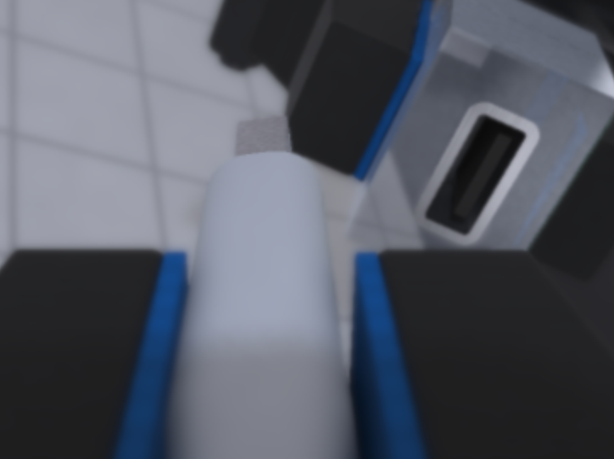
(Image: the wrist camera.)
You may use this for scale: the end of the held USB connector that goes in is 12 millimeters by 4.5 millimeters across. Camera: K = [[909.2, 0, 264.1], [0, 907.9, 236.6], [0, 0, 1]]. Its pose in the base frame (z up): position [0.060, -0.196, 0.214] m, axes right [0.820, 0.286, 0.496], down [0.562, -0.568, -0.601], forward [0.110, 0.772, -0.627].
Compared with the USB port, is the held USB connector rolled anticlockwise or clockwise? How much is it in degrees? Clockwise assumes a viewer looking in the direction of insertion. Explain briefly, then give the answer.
Across its tip, its midline runs from (245, 183) to (295, 176)
Matched to the USB port, that would run from (247, 171) to (293, 188)
So it's rolled about 29° anticlockwise
So: anticlockwise, 29°
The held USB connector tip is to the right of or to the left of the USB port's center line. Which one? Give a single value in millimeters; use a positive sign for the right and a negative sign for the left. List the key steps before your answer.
Tip at (270, 180), USB port at (473, 176)
Gap along the axis ≈ 11.0 mm
Pushed straight in, it lands at (292, 135)
Its miss has a component of 186.3 px to the left
Scale that way ≈ 10.1 px/mm
Offset = 186.3 / 10.1 = 18.4 mm
So: -18.4
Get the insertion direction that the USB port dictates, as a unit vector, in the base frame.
[0.00, 0.99, -0.16]
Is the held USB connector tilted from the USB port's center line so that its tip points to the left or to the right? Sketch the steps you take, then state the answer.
Tip at (270, 180)
30 mm back along its center line: (269, 364)
If it were straight, that would be at (175, 378)
The difference has a component of 90.1 px to the right
At about 16.29 px/mm, that's 90.1 / 16.29 = 5.5 mm
Its rear end leans asin(5.5 / 30) = 11° that way, so its tip points to the left
So: left
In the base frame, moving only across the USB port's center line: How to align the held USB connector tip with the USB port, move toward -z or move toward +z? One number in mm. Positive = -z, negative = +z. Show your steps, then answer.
Move to the right ≈ 18.4 mm, along [0.91, 0.07, 0.41]
Move further from the camera ≈ 0.1 mm, along [0.42, -0.15, -0.90]
z: 18.4 × 0.41 + 0.1 × -0.9 = 7.5 mm
So: -7.5
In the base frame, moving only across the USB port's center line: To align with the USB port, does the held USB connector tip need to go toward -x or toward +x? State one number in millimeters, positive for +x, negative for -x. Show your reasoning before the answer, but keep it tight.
Move to the right ≈ 18.4 mm, along [0.91, 0.07, 0.41]
Move further from the camera ≈ 0.1 mm, along [0.42, -0.15, -0.90]
x: 18.4 × 0.91 + 0.1 × 0.42 = 16.8 mm
So: 16.8
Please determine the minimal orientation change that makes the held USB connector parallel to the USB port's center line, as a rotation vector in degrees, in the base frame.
[8, -1, -8]
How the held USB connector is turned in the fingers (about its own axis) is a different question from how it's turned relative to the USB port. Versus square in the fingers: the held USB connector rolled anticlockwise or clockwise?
anticlockwise
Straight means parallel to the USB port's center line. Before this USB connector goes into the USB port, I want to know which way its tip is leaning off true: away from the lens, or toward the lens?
Away from the lens
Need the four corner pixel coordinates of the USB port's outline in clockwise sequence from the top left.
(480, 111), (528, 133), (467, 236), (422, 216)
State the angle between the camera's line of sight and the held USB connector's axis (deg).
22°
